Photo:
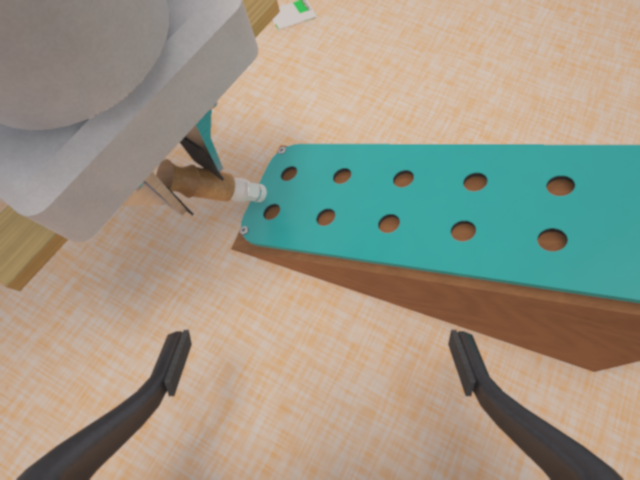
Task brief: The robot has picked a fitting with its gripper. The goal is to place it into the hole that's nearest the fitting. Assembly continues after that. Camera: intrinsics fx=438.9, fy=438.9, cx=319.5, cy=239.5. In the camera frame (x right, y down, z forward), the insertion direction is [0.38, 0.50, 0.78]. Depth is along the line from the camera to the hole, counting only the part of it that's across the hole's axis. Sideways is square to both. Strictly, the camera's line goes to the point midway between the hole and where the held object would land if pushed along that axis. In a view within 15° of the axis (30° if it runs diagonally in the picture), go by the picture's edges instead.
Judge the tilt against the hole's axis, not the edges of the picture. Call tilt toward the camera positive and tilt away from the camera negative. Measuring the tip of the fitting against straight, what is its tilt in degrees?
-5.9°

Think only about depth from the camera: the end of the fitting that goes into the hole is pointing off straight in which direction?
Away from the camera

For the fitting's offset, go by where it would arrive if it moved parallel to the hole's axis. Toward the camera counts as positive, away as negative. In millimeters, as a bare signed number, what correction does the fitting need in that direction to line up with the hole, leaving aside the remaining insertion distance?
5

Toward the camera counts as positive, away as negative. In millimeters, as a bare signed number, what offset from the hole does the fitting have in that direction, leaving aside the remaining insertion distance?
-5

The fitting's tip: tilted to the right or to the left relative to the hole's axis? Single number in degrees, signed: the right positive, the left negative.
30.2

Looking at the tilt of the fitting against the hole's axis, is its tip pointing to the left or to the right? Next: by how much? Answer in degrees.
Right, 30.2°
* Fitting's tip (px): (260, 193)
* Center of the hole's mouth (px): (271, 211)
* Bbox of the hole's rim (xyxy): [263, 203, 280, 219]
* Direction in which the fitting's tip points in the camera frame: [0.67, 0.05, 0.74]
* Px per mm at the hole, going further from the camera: 1.5
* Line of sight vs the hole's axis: 45.9°
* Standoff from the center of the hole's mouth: 8 mm
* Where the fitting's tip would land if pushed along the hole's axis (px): (269, 203)
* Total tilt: 30.8°
